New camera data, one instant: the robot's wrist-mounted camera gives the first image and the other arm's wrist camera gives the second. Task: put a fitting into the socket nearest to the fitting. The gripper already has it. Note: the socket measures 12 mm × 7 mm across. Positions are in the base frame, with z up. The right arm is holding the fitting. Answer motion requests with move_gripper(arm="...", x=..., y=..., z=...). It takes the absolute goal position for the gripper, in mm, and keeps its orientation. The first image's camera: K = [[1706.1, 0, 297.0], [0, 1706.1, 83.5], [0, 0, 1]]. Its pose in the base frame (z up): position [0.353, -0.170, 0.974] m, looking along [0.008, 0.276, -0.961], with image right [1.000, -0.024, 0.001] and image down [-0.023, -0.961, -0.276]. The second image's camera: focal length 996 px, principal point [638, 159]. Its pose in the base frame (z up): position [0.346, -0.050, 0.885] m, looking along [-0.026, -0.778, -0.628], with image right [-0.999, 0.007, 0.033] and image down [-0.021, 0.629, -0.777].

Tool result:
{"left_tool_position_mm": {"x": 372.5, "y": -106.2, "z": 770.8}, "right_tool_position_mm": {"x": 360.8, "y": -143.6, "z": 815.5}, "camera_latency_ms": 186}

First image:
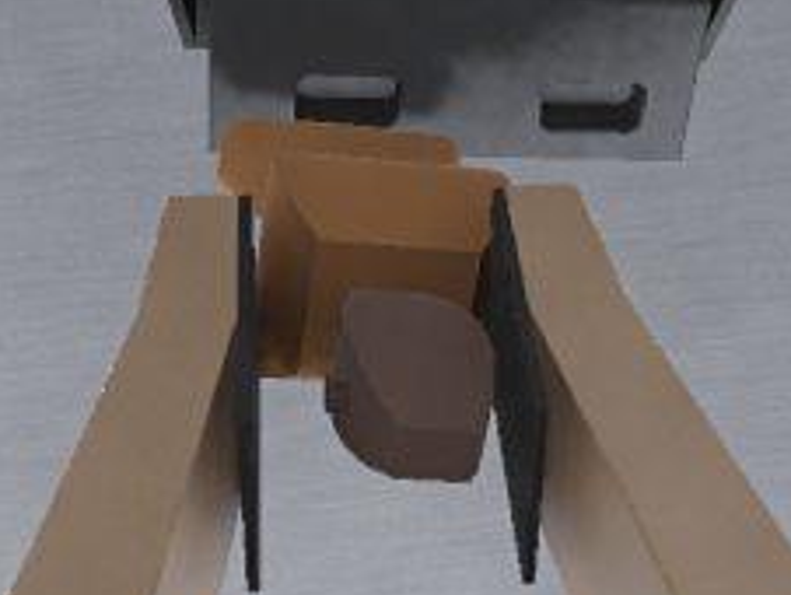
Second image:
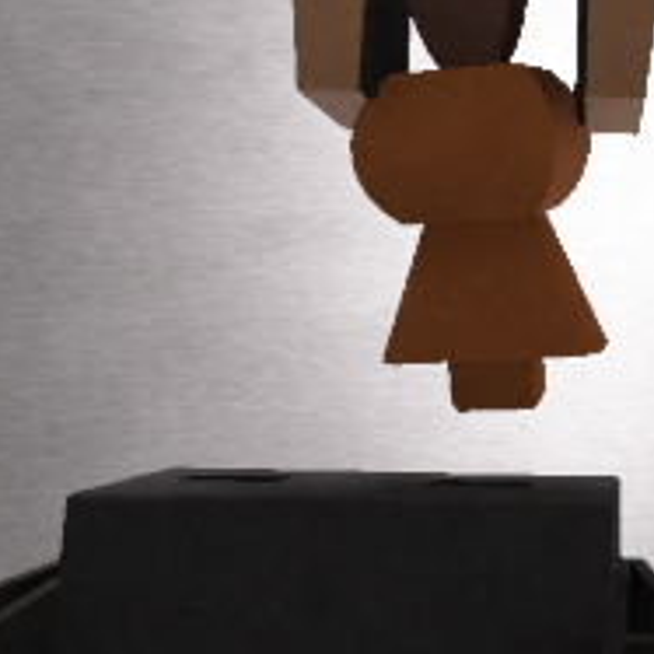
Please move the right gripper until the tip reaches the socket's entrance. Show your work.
Now at {"x": 360.8, "y": -143.6, "z": 815.5}
Move by {"x": 2.2, "y": 6.4, "z": -6.2}
x: 360.8 + 2.2 = 363.0
y: -143.6 + 6.4 = -137.2
z: 815.5 - 6.2 = 809.3
=> move_gripper(arm="right", x=363.0, y=-137.2, z=809.3)
